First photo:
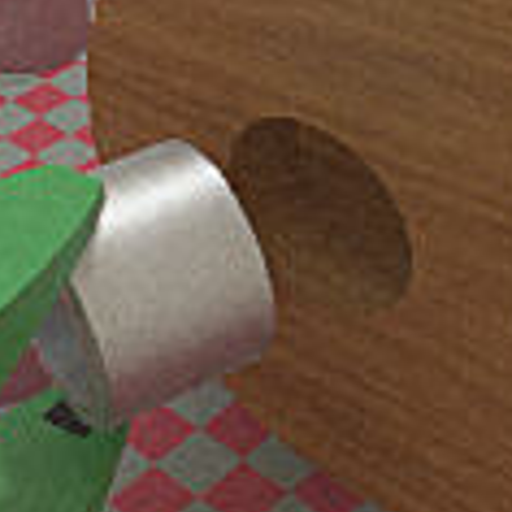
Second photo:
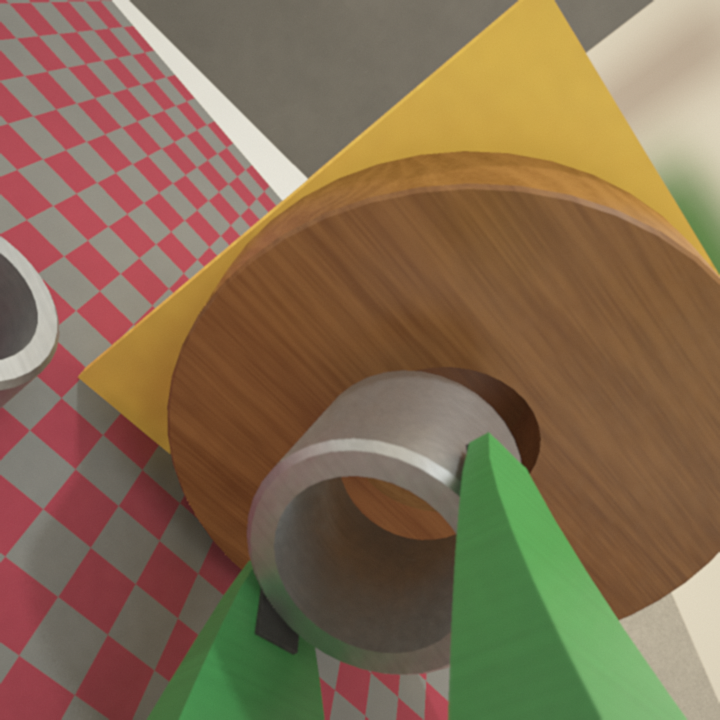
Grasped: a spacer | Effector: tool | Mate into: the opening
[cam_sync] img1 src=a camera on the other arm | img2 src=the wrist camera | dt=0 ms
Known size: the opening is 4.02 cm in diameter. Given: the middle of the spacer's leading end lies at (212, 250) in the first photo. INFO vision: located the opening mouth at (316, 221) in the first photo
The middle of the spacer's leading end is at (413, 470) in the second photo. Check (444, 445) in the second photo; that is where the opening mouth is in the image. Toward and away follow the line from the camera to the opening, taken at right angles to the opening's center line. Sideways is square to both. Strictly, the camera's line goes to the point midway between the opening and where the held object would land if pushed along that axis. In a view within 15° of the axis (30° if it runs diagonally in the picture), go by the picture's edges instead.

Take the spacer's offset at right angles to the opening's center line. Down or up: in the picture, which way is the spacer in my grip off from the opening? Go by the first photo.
up
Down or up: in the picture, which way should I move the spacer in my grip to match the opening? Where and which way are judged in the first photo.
down
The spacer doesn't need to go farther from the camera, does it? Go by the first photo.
No, it doesn't.
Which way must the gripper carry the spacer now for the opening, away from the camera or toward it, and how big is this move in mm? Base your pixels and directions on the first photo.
Toward the camera, 6.2 mm.
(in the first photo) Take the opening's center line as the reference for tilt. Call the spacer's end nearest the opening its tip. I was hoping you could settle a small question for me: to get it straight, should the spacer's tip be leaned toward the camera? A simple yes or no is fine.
No
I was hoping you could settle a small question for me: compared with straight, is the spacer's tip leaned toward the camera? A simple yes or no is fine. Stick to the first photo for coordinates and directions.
Yes
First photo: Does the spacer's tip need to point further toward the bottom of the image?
No
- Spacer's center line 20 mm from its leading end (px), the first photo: (106, 296)
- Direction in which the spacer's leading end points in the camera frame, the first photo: [0.84, -0.38, 0.39]
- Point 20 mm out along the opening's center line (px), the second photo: (445, 514)
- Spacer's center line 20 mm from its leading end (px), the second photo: (386, 529)
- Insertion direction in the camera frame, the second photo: [0.10, -0.54, 0.84]
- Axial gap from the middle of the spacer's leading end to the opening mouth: 16.3 mm
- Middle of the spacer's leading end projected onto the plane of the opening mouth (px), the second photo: (415, 417)
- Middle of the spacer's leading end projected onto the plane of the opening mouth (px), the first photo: (273, 201)
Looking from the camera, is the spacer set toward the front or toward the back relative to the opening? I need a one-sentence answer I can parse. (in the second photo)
It is set toward the front.
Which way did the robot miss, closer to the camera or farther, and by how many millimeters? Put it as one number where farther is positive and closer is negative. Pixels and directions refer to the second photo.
-7.5 mm
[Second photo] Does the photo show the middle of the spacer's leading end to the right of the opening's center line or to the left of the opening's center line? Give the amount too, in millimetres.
6.1 mm left
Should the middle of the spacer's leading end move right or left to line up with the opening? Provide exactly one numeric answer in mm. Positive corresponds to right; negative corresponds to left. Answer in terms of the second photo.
+6.1
